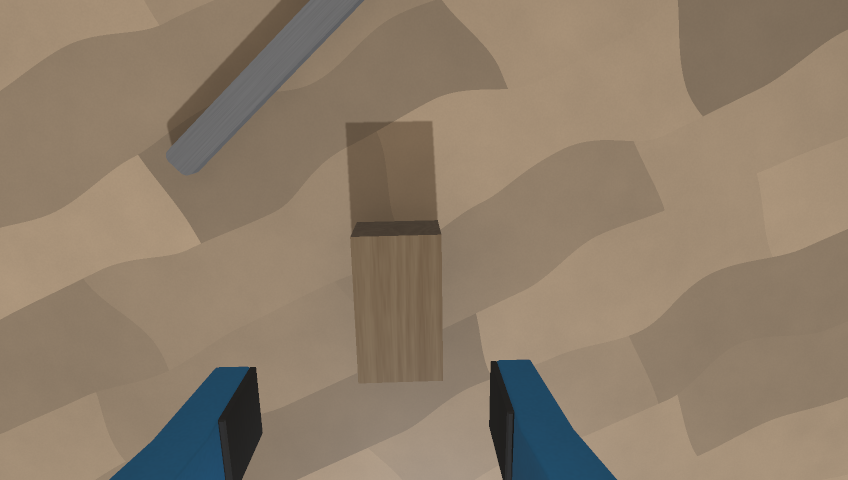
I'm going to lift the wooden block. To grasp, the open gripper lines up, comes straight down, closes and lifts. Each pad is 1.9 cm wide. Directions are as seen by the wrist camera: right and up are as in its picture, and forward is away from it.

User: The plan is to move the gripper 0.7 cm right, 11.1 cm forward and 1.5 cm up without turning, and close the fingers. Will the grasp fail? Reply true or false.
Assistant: false

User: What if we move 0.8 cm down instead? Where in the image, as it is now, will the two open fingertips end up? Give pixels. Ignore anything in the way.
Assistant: (259, 432) and (489, 425)

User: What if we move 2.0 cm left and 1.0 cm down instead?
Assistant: (184, 436) and (415, 430)

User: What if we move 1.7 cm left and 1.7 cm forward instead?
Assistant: (220, 381) and (424, 375)

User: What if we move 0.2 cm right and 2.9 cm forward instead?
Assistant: (293, 372) and (483, 367)

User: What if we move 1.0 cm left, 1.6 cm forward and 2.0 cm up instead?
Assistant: (243, 315) and (449, 310)

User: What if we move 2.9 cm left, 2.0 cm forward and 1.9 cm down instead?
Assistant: (183, 443) and (384, 438)

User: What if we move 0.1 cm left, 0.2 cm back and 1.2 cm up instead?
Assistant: (252, 355) and (485, 349)
